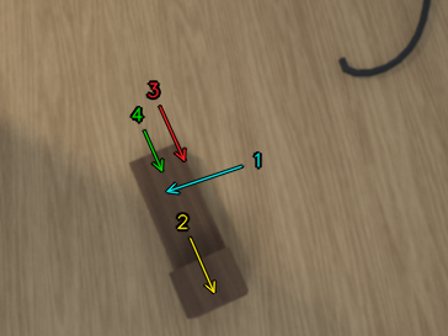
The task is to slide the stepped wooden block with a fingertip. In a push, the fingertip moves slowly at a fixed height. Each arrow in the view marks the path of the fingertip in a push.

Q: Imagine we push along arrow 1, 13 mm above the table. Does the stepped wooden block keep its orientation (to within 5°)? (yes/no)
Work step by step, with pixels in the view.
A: The push goes from [241, 166] to [167, 191].
In the view, it goes mostly left.
The center of mass is at [195, 247].
The push's line passes above the center of mass.
Pushing left, above the center of mass, turns it counterclockwise.
Answer: no
